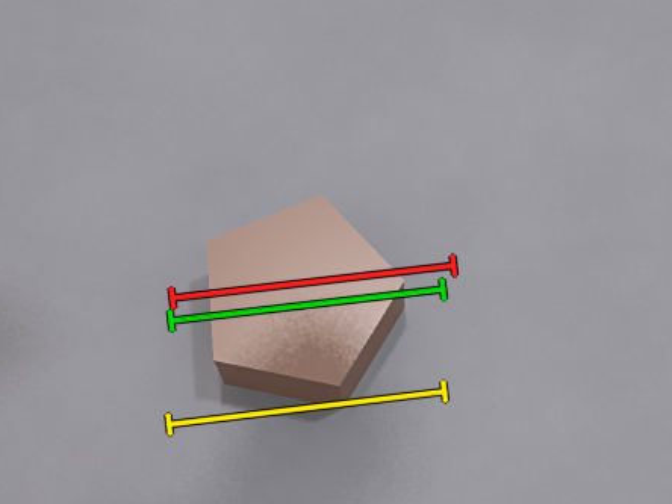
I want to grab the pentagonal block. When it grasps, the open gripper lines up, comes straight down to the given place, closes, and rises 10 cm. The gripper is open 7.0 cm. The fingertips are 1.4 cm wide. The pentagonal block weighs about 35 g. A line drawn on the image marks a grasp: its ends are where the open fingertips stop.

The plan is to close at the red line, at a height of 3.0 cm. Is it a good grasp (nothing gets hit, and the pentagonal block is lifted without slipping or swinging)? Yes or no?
No
